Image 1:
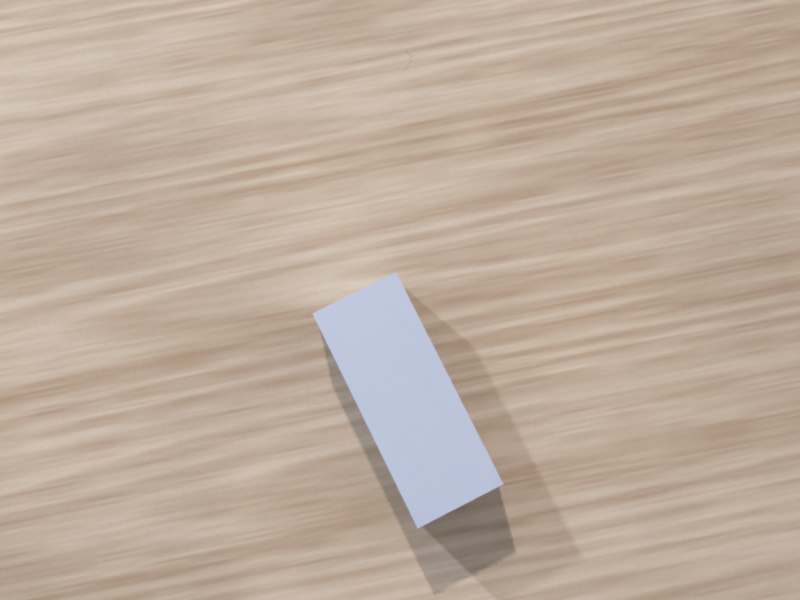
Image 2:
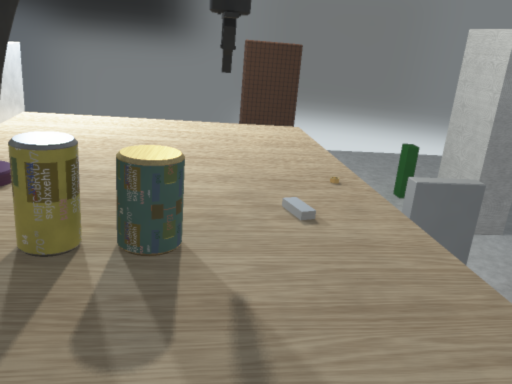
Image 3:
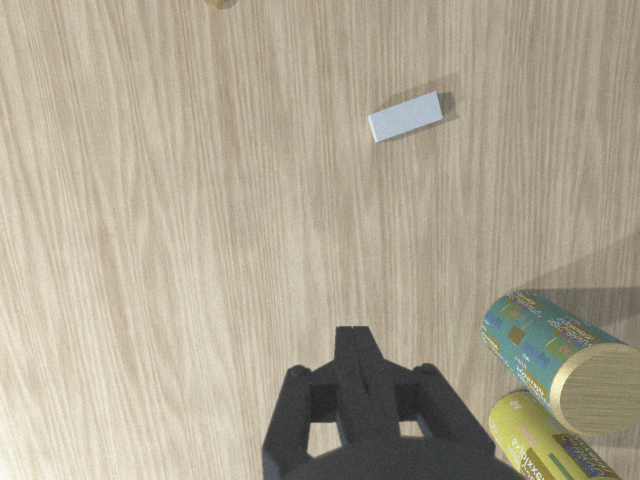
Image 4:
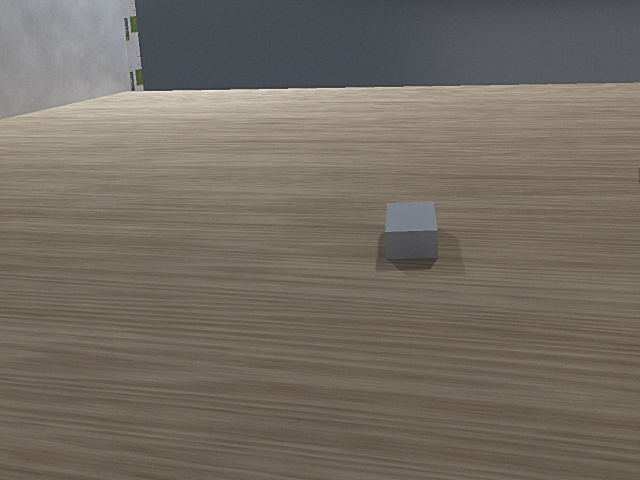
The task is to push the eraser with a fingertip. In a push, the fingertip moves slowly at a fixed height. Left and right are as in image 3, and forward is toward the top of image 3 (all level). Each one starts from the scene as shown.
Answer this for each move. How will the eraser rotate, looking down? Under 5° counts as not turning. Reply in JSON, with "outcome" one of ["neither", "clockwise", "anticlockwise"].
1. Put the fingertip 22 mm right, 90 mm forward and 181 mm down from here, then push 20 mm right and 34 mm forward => {"outcome": "clockwise"}
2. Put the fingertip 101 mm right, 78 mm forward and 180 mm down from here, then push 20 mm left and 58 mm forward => {"outcome": "anticlockwise"}
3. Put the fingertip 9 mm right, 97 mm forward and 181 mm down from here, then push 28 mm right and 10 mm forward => {"outcome": "neither"}
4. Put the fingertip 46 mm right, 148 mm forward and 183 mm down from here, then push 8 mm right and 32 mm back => {"outcome": "anticlockwise"}
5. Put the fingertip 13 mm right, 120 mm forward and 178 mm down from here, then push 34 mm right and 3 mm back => {"outcome": "neither"}
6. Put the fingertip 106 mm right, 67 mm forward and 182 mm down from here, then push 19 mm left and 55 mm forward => {"outcome": "anticlockwise"}
